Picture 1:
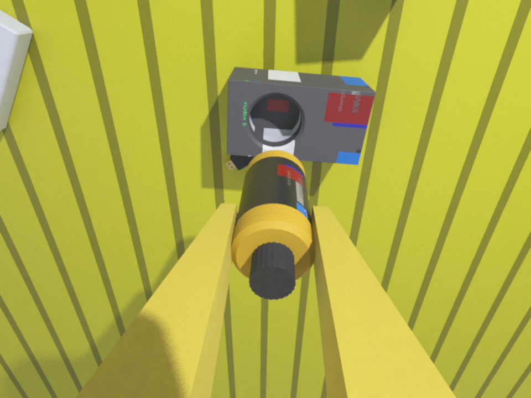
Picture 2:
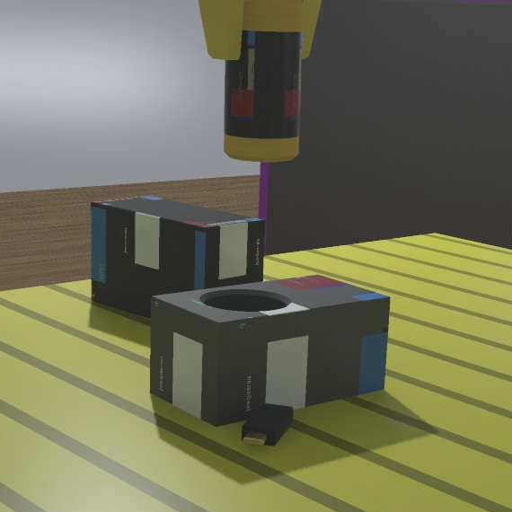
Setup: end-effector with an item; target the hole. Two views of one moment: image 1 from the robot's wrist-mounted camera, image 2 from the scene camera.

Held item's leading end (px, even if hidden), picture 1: (275, 175)
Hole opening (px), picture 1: (275, 123)
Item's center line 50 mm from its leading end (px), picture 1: (273, 236)
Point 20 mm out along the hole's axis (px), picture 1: (275, 133)
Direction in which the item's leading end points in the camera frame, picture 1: [0.04, -0.53, 0.85]
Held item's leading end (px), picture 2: (261, 157)
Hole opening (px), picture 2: (245, 299)
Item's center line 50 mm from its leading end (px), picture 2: (264, 29)
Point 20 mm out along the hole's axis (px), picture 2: (247, 253)
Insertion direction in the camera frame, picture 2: [-0.05, 0.97, 0.26]
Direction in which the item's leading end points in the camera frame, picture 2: [-0.04, 0.96, 0.28]
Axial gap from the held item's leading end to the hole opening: 61.1 mm
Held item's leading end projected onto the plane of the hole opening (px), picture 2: (255, 303)
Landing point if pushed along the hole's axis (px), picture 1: (274, 133)

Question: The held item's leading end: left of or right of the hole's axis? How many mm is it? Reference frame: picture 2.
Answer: Right, 4.3 mm

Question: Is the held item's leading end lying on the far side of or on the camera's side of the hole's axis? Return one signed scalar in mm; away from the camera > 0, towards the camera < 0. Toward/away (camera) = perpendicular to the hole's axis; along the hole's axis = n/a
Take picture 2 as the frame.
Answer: -5.6

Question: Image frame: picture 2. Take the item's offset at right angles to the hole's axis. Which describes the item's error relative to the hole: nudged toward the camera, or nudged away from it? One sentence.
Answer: It's nudged toward the camera.
